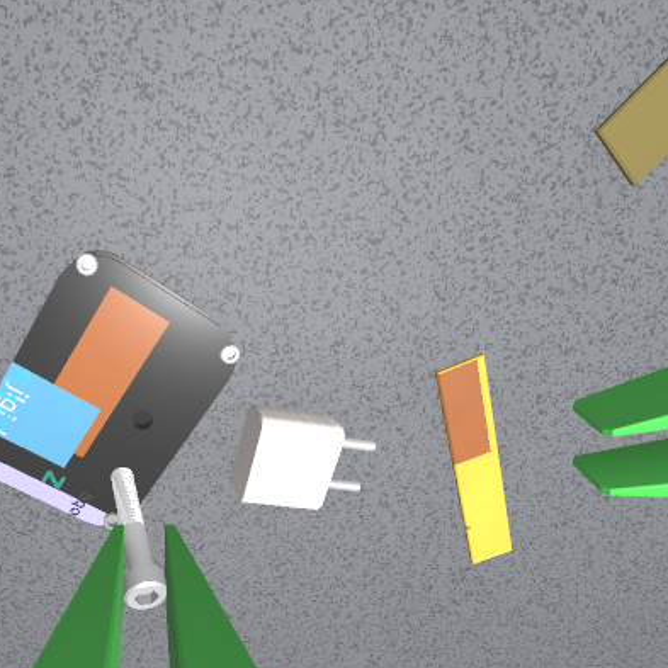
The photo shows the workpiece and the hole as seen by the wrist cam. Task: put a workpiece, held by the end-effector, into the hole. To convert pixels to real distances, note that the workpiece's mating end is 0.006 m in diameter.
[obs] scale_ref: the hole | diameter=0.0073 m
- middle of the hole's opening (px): (142, 420)
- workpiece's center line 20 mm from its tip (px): (133, 533)
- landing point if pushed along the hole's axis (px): (120, 420)
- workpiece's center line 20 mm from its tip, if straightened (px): (122, 519)

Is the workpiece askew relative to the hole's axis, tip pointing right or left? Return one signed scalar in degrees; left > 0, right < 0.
+6

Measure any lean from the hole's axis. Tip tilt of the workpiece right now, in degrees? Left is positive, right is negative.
+6°

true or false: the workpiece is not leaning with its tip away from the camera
true

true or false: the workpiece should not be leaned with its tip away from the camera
false

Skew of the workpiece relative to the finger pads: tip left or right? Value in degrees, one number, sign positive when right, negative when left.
-10

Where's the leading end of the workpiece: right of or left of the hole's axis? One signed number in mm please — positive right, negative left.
-7.5

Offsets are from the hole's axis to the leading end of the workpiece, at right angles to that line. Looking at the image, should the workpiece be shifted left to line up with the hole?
No
